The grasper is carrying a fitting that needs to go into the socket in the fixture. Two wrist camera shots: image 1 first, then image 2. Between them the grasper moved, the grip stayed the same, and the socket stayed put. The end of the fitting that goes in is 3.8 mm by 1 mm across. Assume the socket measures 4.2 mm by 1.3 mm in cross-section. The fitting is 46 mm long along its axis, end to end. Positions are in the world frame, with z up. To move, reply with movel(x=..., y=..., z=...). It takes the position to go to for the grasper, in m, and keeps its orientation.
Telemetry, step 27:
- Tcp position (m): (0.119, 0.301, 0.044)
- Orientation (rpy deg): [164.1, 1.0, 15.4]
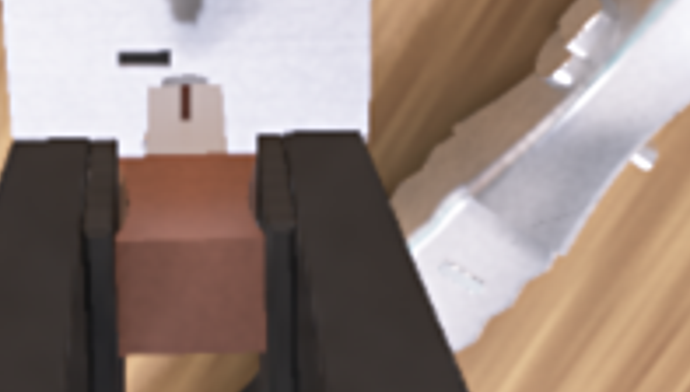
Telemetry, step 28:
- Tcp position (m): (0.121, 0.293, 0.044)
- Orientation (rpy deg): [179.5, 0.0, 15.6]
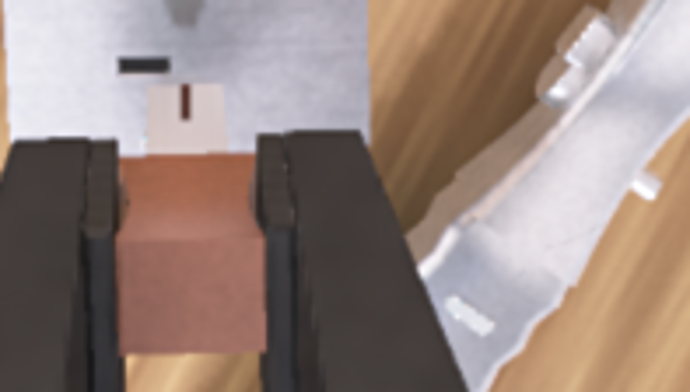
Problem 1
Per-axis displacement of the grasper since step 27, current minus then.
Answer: (0.002, -0.008, 0.000)
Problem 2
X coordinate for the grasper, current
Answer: 0.121 m
